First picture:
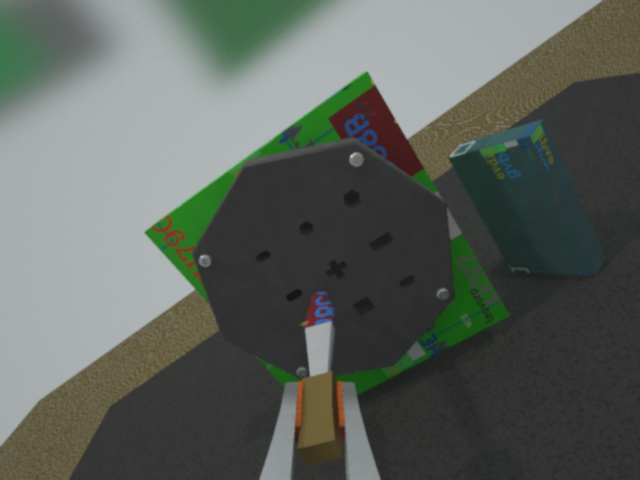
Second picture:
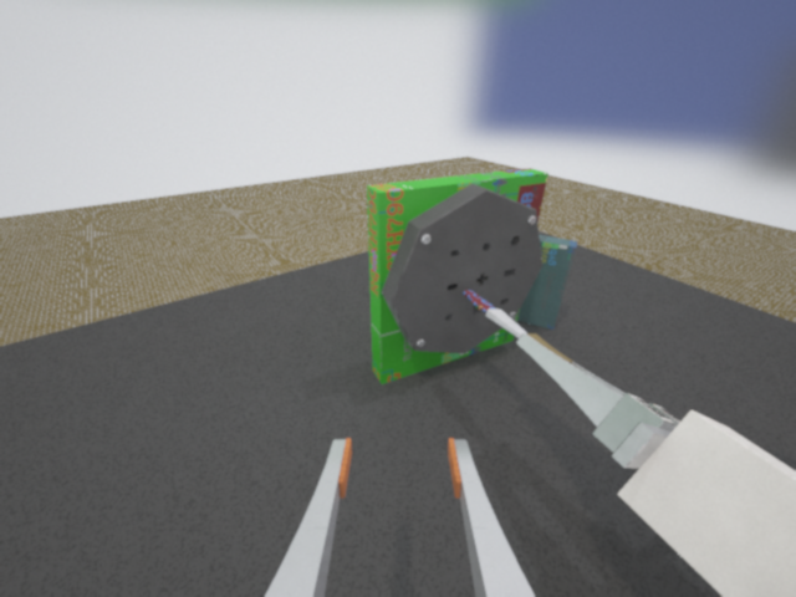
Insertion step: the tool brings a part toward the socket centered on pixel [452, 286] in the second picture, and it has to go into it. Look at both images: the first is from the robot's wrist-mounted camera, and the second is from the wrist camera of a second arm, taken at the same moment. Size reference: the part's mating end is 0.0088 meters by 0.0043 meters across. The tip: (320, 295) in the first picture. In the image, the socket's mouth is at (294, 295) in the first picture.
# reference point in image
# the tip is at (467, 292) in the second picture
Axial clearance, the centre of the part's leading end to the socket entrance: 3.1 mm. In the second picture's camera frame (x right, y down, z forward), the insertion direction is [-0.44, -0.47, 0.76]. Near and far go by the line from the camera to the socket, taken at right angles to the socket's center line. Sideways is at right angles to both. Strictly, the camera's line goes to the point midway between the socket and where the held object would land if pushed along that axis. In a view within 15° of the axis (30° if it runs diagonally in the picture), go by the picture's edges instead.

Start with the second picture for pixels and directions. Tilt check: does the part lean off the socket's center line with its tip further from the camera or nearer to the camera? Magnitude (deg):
0 degrees
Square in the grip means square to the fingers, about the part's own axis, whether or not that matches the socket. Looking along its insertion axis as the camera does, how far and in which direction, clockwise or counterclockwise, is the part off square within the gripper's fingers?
It's 18° counterclockwise off square in the fingers.
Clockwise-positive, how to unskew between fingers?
+18°
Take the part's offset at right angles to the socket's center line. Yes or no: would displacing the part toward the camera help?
Yes
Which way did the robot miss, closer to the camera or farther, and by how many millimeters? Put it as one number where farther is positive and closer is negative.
+13.1 mm
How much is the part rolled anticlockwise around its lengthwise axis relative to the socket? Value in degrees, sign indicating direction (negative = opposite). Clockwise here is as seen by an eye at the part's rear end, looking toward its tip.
-16
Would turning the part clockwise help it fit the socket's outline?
No.
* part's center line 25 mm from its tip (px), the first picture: (320, 323)
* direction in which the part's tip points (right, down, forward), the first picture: [0.00, -0.37, 0.93]
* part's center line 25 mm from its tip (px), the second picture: (489, 309)
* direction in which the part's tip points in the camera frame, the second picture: [-0.44, -0.47, 0.76]
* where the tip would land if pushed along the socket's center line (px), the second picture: (465, 290)
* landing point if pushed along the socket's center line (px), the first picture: (320, 292)
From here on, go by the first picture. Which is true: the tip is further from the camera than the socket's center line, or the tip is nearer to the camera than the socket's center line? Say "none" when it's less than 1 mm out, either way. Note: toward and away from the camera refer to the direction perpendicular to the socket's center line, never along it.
nearer
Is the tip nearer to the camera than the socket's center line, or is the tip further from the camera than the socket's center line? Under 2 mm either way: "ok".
nearer
